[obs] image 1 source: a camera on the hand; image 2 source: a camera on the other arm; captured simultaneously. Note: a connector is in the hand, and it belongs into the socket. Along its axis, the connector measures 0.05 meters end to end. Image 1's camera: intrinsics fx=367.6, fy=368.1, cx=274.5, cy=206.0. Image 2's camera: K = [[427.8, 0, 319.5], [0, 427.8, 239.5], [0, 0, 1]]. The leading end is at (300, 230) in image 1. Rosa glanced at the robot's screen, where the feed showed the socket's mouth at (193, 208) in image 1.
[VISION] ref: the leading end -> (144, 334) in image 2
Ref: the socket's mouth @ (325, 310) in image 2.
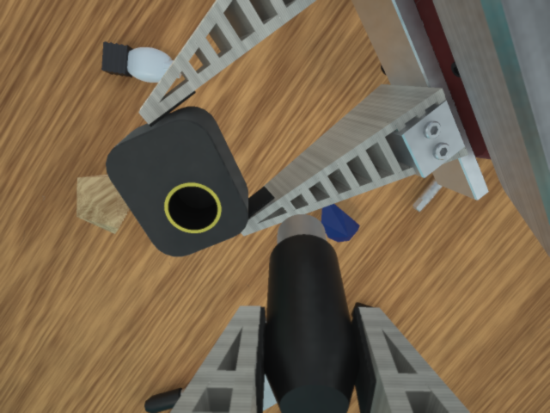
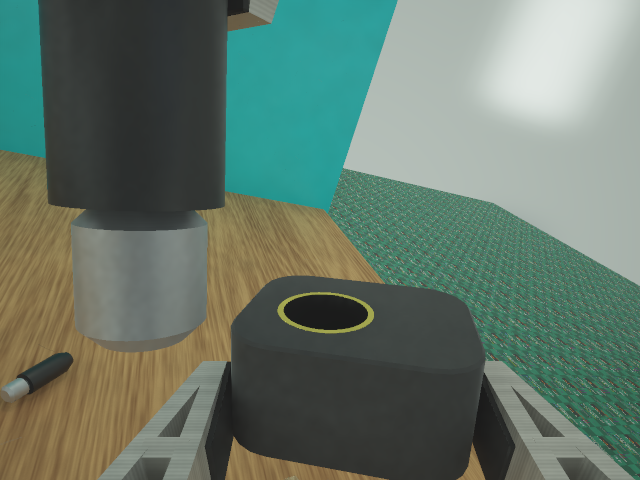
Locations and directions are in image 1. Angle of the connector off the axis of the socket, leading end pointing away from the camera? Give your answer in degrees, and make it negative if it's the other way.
-3
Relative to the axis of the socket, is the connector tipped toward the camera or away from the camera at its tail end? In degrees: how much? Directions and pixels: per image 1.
3° away
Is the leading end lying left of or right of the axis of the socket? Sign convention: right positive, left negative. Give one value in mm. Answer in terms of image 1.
29.4
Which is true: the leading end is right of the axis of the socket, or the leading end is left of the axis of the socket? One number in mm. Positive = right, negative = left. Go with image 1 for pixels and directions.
29.4
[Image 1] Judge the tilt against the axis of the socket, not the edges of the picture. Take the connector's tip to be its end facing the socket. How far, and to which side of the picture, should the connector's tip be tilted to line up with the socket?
5° to the left
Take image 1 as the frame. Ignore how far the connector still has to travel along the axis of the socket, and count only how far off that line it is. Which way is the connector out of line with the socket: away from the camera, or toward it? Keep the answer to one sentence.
It is out of line away from the camera.
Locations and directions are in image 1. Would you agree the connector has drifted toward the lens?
No
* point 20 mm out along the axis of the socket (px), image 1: (181, 247)
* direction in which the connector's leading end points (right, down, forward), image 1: [0.02, -0.48, 0.88]
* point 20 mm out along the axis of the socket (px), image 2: (332, 186)
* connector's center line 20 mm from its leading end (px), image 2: (141, 142)
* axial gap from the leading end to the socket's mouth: 6.2 mm
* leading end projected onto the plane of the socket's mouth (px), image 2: (148, 386)
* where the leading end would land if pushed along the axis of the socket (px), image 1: (298, 220)
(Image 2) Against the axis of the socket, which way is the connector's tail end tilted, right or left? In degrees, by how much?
1° right
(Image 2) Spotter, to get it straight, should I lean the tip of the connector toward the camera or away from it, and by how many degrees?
Away from the camera, 6°
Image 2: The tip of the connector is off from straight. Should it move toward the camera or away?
away
